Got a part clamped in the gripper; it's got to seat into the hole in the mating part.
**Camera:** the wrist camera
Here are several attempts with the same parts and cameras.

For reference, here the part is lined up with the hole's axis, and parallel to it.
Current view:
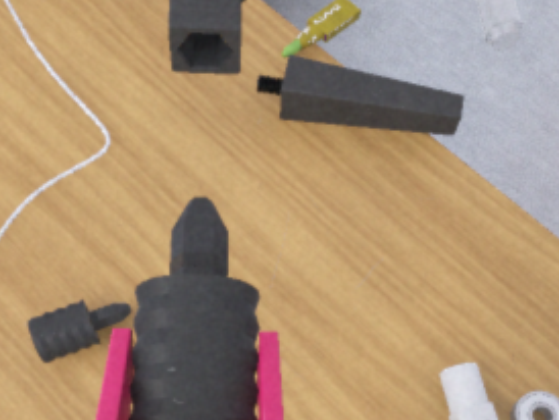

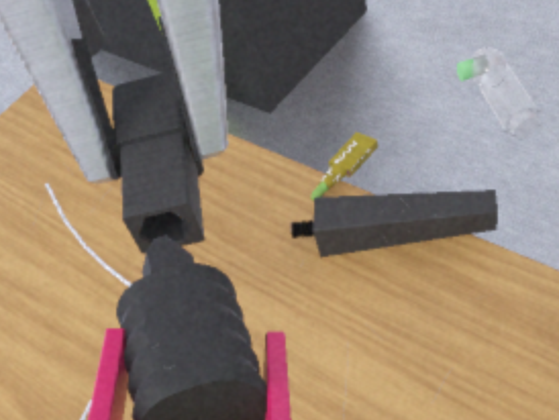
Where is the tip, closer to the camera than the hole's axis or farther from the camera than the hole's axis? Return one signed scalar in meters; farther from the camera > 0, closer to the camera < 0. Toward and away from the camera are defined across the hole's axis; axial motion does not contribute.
-0.0023
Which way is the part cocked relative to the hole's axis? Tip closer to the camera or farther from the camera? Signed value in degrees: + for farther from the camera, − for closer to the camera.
13
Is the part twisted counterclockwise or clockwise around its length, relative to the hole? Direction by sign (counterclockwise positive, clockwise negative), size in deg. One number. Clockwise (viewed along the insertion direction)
0
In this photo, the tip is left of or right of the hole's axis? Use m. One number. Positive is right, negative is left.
-0.0007
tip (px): [162, 244]

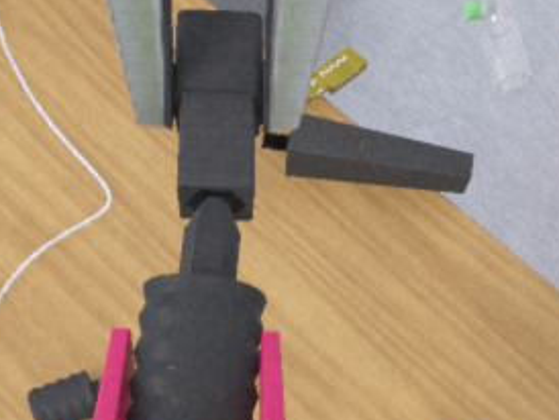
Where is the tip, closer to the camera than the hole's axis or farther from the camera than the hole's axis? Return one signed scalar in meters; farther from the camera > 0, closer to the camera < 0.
-0.0019
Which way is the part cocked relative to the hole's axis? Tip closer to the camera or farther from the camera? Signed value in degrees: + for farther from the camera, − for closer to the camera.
0
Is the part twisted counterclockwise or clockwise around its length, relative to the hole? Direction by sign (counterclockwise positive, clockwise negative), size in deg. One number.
0
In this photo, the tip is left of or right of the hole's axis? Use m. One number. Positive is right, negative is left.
-0.0001
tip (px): [215, 202]

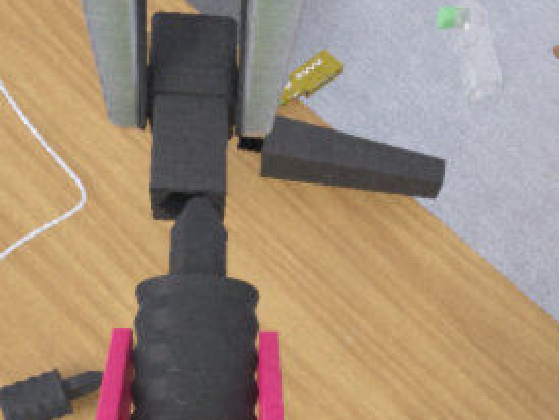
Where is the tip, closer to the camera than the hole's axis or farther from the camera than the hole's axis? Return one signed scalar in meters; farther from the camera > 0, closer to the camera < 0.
-0.0034
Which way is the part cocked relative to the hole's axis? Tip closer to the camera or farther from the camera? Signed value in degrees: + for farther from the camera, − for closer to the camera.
0
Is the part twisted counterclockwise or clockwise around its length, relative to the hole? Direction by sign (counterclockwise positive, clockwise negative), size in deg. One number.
0
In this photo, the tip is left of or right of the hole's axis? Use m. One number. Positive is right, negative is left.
0.0023
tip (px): [200, 202]

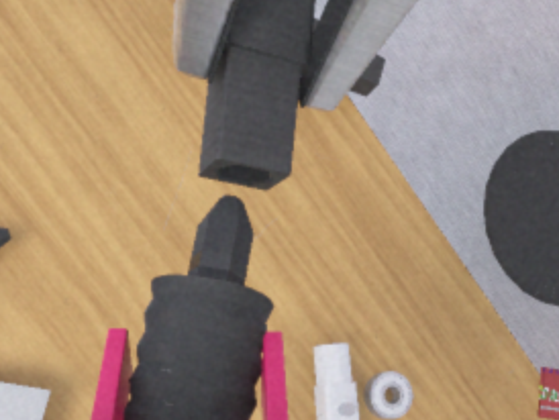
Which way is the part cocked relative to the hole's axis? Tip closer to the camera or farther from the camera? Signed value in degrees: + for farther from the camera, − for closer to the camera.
10
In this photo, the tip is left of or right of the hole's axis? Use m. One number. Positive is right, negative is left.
-0.0018
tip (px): [231, 200]

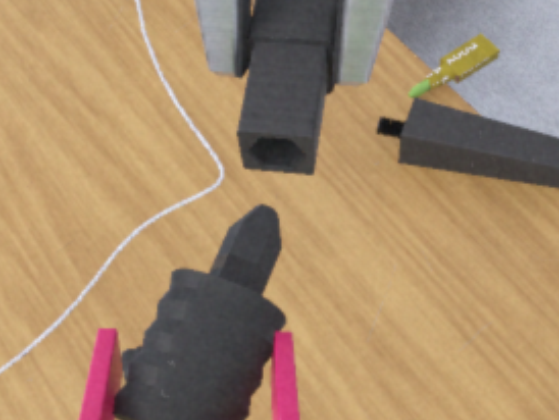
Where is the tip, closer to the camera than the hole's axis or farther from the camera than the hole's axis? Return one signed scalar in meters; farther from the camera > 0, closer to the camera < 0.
0.0000
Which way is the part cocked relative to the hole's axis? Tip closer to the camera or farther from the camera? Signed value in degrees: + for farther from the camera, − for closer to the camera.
-2
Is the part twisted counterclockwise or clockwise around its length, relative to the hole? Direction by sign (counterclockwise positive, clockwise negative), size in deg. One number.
-8
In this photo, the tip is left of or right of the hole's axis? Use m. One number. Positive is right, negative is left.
0.0000
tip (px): [267, 210]
